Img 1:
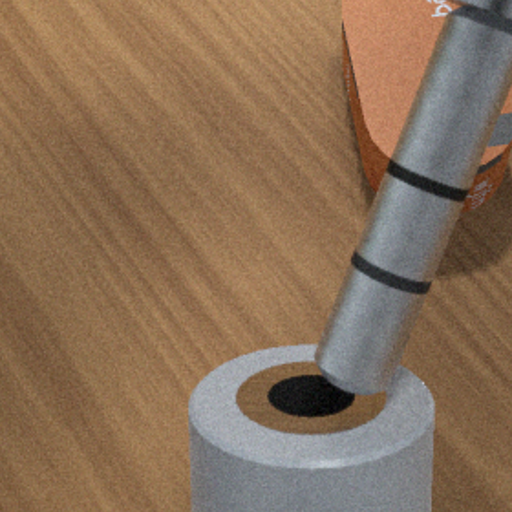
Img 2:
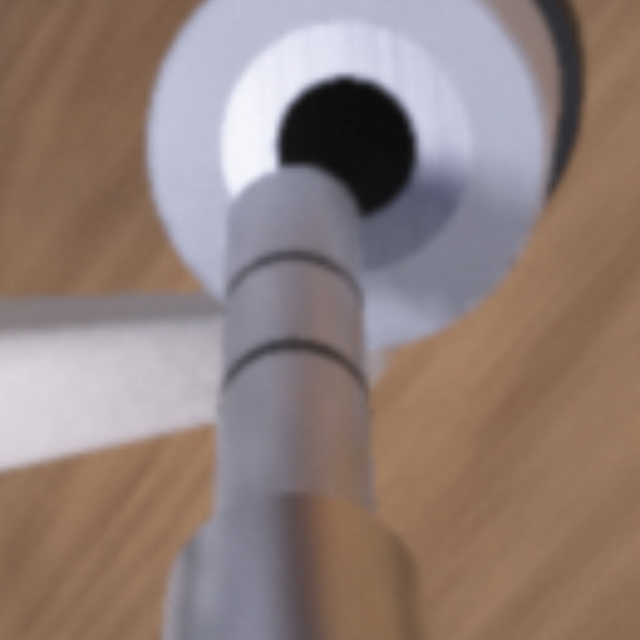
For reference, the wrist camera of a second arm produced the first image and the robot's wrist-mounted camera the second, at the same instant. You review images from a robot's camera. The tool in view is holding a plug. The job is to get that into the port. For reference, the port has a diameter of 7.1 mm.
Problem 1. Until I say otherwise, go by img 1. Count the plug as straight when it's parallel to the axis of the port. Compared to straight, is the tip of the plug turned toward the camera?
Yes

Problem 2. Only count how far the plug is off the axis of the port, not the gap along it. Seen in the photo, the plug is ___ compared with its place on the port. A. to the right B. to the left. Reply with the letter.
A

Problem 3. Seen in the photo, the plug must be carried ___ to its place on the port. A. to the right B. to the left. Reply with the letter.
B

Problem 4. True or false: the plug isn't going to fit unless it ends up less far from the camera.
False

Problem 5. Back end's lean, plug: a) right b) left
a

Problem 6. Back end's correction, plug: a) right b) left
b
